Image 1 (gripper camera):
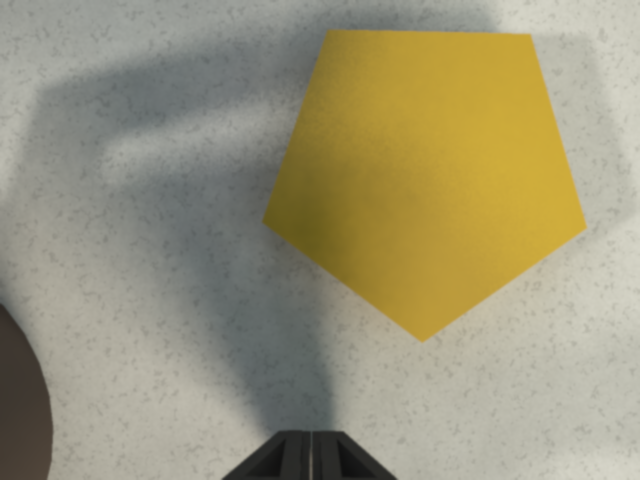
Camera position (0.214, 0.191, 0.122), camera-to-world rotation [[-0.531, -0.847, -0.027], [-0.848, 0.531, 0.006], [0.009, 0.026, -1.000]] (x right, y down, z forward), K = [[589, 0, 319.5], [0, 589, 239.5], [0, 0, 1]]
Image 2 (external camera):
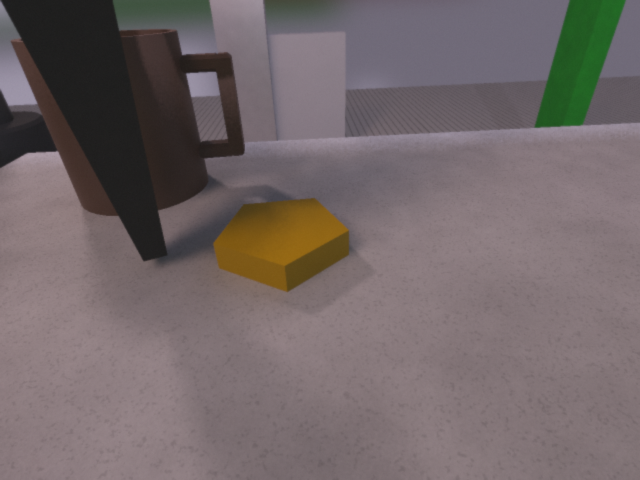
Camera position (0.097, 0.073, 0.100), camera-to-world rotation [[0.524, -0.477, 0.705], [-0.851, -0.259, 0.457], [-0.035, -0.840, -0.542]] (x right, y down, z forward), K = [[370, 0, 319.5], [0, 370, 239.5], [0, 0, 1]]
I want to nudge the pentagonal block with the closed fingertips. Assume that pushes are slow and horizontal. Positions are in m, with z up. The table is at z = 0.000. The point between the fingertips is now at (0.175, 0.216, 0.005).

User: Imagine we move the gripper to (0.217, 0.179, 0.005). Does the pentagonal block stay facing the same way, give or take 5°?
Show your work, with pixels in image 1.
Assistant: The push goes from (311, 456) to (359, 181).
In image 1, it goes mostly up.
The center of mass is at (419, 175).
The push's line passes left of the center of mass.
Pushing up, left of the center of mass, turns it clockwise.
Answer: No
